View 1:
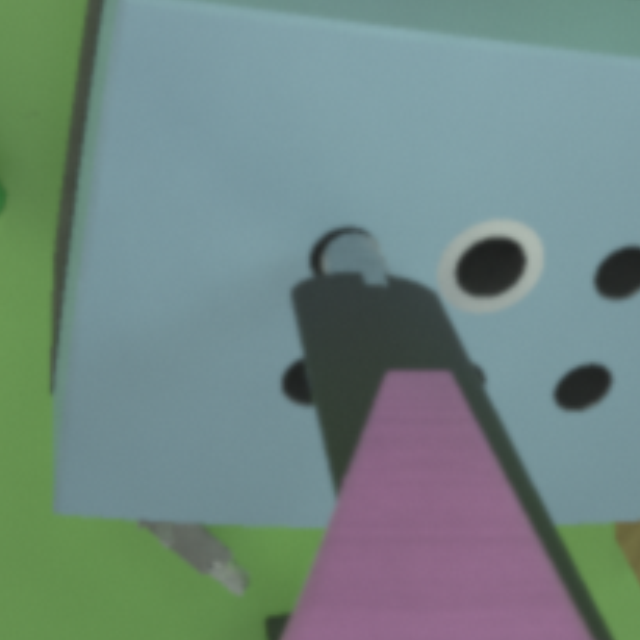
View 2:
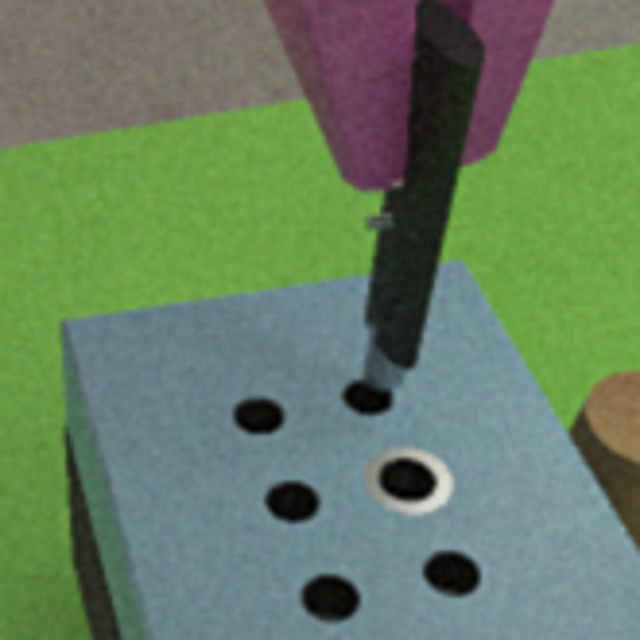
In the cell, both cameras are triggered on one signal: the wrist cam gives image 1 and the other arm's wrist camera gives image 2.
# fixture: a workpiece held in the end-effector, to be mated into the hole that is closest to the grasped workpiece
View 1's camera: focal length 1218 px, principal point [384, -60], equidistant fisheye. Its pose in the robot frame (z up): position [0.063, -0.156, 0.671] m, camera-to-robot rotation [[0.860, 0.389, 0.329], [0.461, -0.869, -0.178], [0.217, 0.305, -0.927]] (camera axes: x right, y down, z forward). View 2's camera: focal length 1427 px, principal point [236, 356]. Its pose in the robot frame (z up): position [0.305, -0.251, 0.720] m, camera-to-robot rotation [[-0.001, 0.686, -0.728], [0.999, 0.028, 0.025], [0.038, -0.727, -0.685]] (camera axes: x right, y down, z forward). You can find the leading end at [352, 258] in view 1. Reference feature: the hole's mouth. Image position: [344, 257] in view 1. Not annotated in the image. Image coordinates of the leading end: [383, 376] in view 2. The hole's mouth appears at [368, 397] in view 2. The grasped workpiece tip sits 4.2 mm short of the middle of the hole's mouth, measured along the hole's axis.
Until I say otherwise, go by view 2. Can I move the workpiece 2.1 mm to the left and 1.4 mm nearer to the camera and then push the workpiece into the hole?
Not yet. Tilt the workpiece's rear end 3 degrees nearer to the camera, pivoting on its leading end. Then make that move, and slide it straight in.
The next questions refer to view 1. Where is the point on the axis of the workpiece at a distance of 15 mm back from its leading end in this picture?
[375, 323]
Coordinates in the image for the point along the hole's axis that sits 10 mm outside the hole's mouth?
[360, 301]
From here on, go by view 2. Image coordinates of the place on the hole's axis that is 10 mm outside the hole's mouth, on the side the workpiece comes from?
[373, 356]
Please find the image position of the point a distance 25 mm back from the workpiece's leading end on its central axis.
[404, 263]
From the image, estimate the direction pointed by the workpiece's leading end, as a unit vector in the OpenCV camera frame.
[-0.07, 0.75, 0.65]
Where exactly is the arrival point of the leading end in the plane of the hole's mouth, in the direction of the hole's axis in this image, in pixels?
[380, 393]
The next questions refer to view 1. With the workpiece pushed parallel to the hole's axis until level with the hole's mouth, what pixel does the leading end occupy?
[345, 241]
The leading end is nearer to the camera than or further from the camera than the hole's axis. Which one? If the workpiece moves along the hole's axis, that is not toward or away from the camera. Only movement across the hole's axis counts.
nearer
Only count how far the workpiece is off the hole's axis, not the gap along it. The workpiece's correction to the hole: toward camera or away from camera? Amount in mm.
Away from camera, 2.4 mm.
